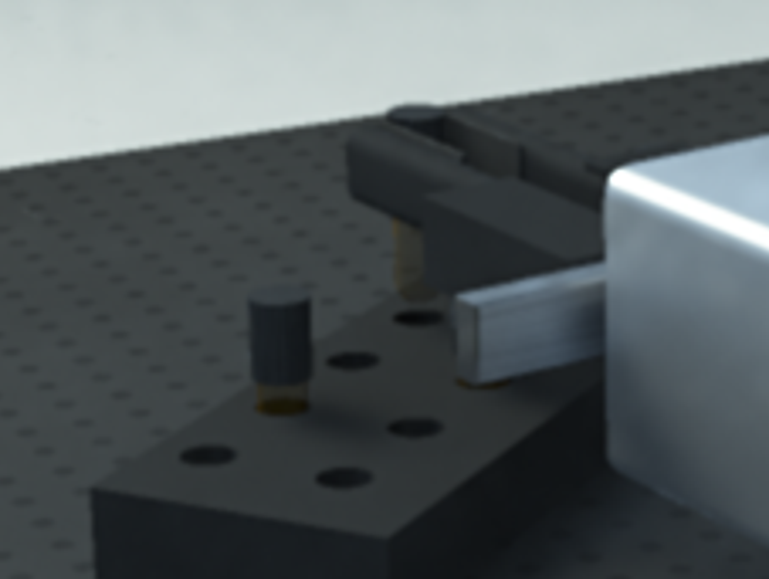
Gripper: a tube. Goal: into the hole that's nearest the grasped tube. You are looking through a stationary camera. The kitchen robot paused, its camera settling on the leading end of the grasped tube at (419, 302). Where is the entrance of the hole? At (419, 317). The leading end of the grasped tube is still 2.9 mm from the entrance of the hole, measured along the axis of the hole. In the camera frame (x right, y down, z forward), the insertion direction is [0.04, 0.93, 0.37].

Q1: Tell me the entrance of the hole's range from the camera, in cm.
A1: 67.4 cm
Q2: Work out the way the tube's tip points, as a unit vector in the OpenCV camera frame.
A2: [0.04, 0.93, 0.38]
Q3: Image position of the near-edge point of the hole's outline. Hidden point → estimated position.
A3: (419, 326)
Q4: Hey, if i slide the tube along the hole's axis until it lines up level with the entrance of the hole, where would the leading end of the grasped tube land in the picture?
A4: (419, 317)
